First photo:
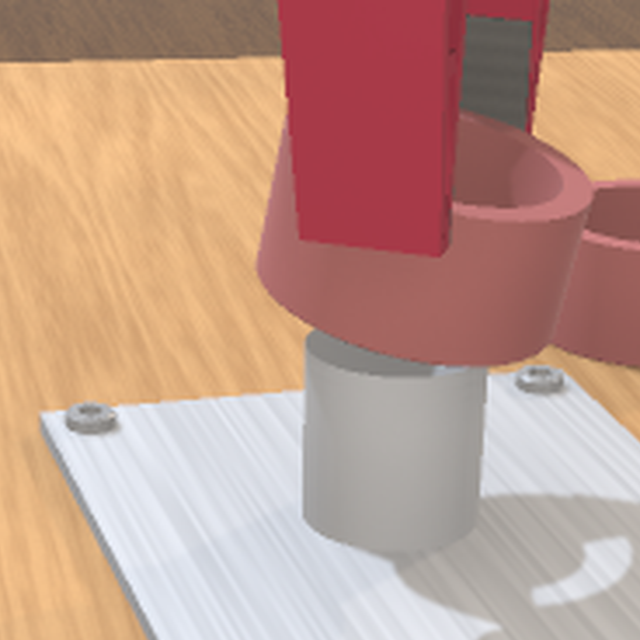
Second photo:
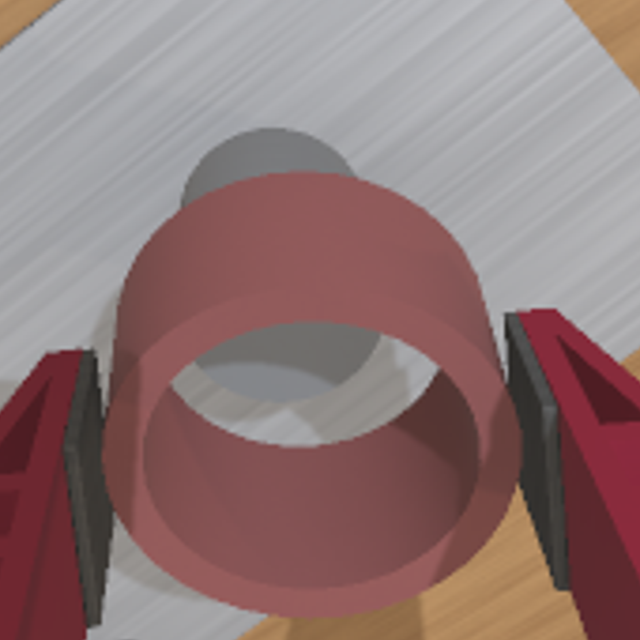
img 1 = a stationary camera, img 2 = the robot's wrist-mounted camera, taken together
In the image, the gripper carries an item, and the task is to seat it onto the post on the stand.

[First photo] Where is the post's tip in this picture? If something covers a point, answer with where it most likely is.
(397, 344)
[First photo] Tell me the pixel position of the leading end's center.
(405, 297)
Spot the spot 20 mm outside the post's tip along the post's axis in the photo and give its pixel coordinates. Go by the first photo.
(405, 166)
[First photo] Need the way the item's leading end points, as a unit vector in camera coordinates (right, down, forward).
[-0.22, 0.79, 0.57]
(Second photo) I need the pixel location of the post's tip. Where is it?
(279, 302)
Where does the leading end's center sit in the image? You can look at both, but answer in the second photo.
(300, 328)
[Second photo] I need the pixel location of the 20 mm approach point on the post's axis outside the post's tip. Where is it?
(288, 414)
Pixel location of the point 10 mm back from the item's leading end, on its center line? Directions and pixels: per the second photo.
(306, 403)
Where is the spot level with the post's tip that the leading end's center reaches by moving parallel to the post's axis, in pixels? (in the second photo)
(297, 304)
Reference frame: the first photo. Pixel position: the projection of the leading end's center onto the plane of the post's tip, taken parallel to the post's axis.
(403, 339)
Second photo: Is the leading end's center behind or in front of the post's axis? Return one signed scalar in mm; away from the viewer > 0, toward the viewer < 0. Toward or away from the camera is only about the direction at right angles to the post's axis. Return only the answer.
0.3
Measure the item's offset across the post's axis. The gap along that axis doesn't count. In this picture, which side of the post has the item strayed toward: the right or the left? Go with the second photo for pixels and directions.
It has strayed toward the right.
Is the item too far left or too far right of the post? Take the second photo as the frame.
right
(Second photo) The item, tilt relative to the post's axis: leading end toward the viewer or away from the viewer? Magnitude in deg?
11° toward
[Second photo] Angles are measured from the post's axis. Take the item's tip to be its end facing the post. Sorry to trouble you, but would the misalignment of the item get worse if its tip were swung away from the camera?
No
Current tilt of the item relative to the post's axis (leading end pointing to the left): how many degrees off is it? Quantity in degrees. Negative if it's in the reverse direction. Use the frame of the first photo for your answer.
10
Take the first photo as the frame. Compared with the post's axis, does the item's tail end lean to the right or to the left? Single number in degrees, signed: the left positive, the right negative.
-10
